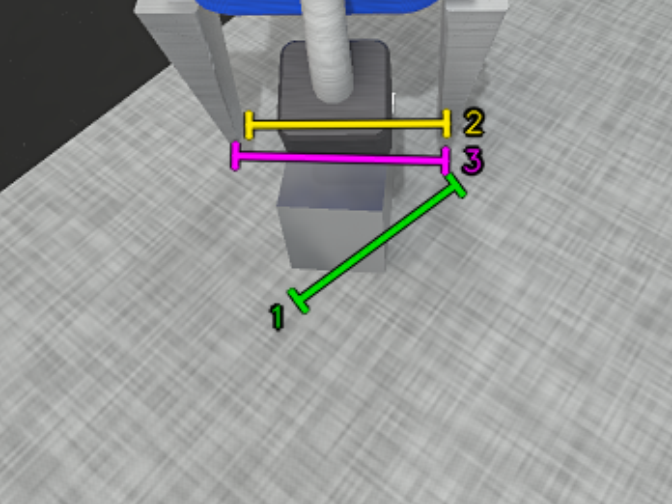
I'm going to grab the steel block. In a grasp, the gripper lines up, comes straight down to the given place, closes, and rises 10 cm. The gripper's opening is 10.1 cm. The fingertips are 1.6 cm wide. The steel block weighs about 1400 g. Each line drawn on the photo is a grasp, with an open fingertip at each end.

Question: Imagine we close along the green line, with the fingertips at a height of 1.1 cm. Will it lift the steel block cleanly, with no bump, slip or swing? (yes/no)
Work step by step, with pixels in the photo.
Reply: Open fingertips: (298, 300) and (455, 185)
Way in: clear.
The fingers overlap it by 4.2 cm from their tips.
They meet a corner or a slope.
That's too steep for friction to hold.
Answer: no
